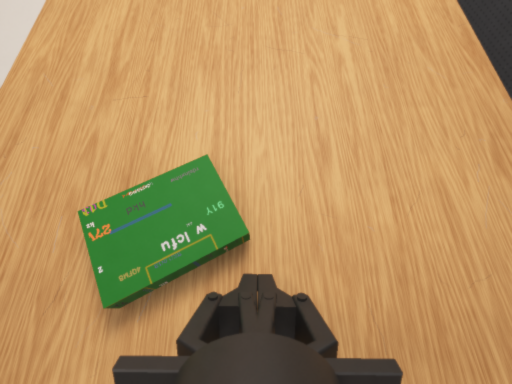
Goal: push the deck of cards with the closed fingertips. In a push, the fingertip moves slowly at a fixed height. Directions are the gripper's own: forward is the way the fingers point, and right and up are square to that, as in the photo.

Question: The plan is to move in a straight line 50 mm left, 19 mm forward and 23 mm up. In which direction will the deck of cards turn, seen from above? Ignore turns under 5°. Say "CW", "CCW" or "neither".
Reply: neither

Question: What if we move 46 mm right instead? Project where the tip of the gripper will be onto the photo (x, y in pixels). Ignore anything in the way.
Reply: [341, 288]

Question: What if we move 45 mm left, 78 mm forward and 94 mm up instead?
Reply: [198, 113]
